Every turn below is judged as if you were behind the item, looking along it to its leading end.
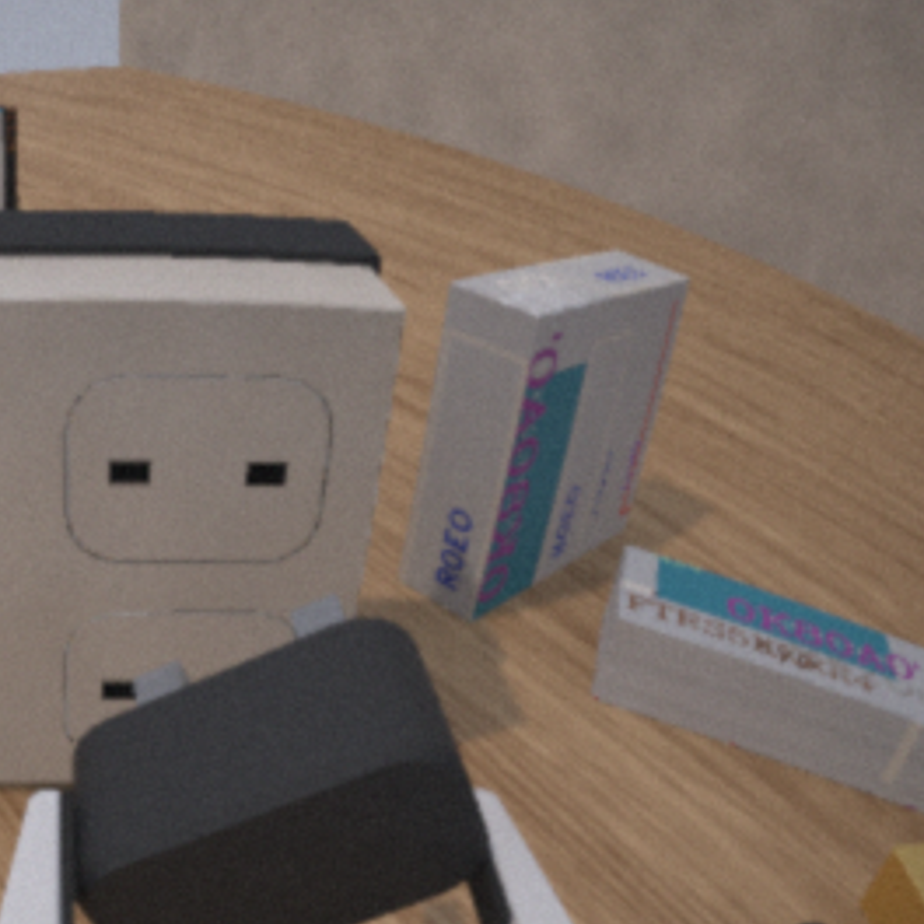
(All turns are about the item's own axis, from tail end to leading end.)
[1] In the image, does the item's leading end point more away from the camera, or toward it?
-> away

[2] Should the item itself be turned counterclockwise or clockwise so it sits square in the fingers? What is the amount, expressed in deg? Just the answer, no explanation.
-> clockwise, 29°

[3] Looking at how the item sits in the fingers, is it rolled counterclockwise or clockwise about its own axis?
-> counterclockwise
